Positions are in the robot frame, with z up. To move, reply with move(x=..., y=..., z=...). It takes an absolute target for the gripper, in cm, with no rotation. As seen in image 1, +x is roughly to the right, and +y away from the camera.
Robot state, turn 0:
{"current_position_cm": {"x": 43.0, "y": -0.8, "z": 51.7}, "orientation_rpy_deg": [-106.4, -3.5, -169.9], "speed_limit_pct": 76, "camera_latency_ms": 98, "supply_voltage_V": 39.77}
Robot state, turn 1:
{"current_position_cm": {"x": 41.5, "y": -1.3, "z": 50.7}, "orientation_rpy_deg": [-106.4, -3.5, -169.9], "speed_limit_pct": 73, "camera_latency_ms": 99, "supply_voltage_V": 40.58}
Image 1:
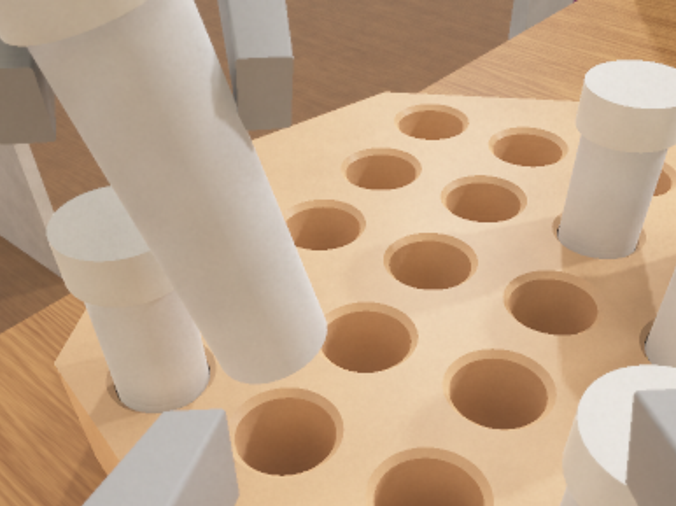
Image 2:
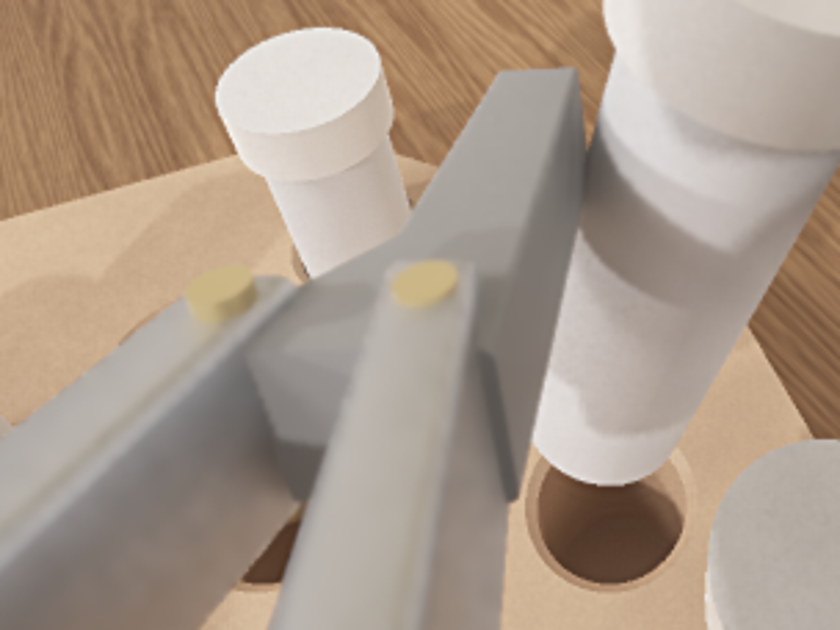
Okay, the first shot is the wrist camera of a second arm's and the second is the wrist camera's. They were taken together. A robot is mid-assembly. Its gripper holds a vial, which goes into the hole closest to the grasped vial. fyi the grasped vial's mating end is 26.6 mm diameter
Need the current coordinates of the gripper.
{"x": 41.5, "y": -1.3, "z": 50.7}
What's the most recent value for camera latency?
99 ms
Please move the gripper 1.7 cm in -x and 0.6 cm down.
move(x=39.8, y=-1.3, z=50.1)
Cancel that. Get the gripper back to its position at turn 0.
move(x=43.0, y=-0.8, z=51.7)
